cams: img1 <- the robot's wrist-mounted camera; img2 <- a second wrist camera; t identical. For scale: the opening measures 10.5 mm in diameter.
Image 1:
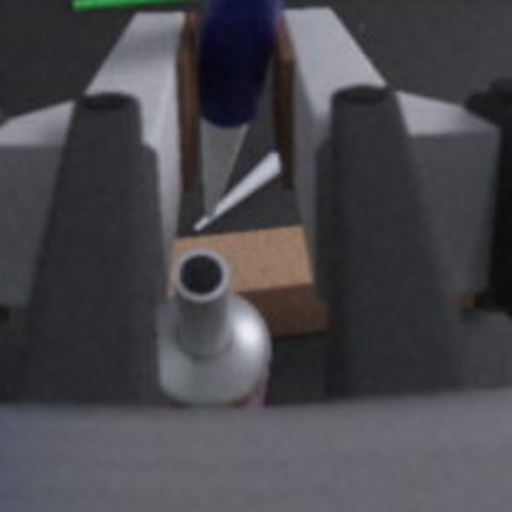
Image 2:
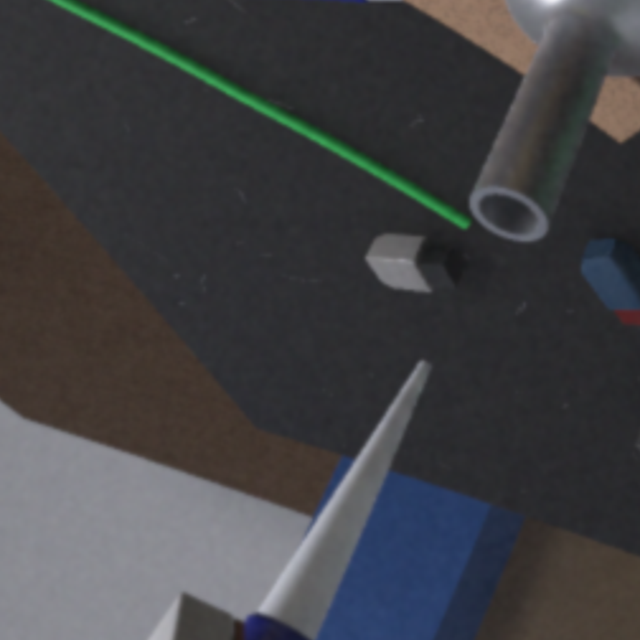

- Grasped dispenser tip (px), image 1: (209, 215)
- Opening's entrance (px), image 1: (201, 274)
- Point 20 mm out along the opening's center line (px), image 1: (199, 241)
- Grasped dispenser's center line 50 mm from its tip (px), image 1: (229, 87)
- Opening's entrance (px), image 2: (508, 214)
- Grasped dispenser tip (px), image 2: (425, 364)
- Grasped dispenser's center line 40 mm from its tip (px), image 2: (302, 595)
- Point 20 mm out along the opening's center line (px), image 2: (467, 310)
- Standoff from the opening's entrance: 31.7 mm
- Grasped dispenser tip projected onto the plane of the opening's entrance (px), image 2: (494, 207)
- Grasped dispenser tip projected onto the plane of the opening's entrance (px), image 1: (211, 271)
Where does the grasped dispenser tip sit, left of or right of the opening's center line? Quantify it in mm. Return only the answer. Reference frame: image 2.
Left, 2.5 mm
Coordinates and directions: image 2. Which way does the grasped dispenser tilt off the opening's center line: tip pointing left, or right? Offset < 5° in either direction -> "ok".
ok
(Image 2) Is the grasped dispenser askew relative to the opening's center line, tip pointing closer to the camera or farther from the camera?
Farther
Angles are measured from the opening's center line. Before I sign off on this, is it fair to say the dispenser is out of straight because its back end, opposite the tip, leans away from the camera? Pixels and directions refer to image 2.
No
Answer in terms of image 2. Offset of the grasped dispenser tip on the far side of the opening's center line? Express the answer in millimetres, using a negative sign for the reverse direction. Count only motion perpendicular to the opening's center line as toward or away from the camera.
-0.3
